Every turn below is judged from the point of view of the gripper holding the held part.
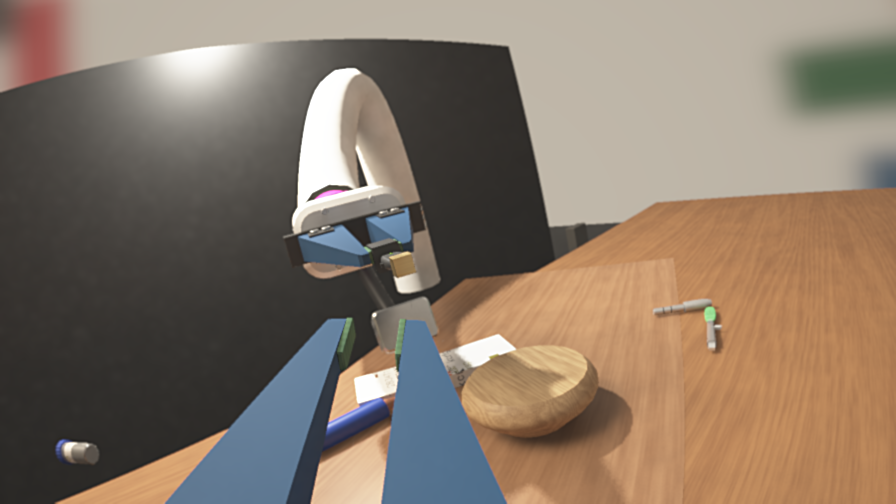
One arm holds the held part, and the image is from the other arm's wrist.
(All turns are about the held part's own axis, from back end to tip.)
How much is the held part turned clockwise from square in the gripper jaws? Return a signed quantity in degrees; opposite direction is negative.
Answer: 1.2
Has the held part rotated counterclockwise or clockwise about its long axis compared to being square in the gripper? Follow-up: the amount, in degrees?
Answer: 1.2° clockwise
